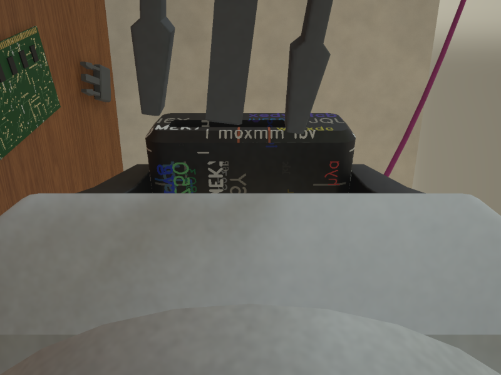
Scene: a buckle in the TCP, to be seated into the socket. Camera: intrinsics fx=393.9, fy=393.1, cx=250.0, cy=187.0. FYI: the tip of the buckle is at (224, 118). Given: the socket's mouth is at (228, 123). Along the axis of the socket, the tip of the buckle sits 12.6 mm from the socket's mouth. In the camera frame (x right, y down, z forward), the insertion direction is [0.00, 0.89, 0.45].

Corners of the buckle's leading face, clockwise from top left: (147, 103), (300, 122), (303, 134), (140, 114)
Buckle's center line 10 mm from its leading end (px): (230, 57)
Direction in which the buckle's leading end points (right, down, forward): [-0.13, 0.84, 0.53]
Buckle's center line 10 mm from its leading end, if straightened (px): (222, 56)
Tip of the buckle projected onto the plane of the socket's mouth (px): (226, 185)
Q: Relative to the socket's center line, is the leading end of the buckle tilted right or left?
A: Left
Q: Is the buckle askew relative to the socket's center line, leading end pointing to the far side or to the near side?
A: Far side
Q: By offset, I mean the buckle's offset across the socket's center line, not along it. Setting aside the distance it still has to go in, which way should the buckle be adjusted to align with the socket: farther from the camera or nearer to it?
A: Farther
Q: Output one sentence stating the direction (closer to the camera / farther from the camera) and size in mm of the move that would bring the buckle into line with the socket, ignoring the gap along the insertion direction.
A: Move it 36.8 mm farther from the camera.
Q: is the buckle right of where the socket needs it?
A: no
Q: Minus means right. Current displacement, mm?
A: 0.8 mm
